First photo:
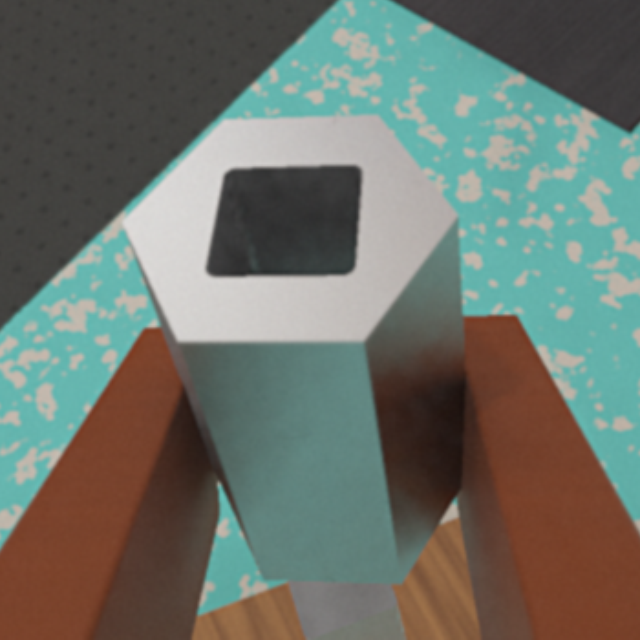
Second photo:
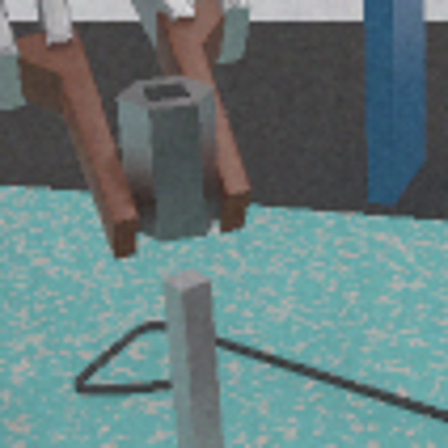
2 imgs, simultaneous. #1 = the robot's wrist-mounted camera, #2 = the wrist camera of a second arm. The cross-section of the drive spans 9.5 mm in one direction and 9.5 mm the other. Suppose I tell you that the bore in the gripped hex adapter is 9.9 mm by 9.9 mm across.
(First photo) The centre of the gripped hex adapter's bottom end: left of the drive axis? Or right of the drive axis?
Right

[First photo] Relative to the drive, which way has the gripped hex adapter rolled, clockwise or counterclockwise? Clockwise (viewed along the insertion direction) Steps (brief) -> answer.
Across its lower end, its midline runs from (222, 471) to (462, 475)
Matched to the drive, that would run from (224, 513) to (453, 434)
So it's rolled about 22° clockwise
Answer: Clockwise

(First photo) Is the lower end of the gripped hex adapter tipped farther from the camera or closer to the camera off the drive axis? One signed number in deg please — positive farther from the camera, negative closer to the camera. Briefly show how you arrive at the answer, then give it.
If it were straight, the gripped hex adapter would be seen about 23° from end-on
It's seen about 30° from end-on
Its rear end leans 30 - 23 = 7° farther from the camera, so its lower end points closer to the camera
Answer: -7

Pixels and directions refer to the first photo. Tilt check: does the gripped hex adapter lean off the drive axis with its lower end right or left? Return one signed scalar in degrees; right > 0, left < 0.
-3

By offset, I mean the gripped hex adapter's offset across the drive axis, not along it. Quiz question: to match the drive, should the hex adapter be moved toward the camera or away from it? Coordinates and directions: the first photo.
Toward it

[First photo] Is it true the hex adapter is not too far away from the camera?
No
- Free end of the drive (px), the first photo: (336, 575)
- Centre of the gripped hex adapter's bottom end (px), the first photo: (340, 473)
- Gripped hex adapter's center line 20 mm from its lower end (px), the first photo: (312, 340)
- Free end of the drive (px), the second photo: (186, 279)
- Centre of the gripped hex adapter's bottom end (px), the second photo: (174, 221)
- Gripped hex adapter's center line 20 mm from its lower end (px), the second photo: (169, 146)
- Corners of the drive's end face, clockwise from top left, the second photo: (161, 278), (192, 268), (212, 279), (180, 290)
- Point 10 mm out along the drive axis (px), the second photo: (183, 242)
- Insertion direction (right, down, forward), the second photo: [0.08, 0.94, 0.33]
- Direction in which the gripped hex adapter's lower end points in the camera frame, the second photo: [0.06, 0.90, 0.43]
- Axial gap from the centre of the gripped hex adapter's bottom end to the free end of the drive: 17.3 mm
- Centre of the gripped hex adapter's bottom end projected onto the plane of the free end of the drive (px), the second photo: (180, 285)
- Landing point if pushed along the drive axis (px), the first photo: (360, 541)
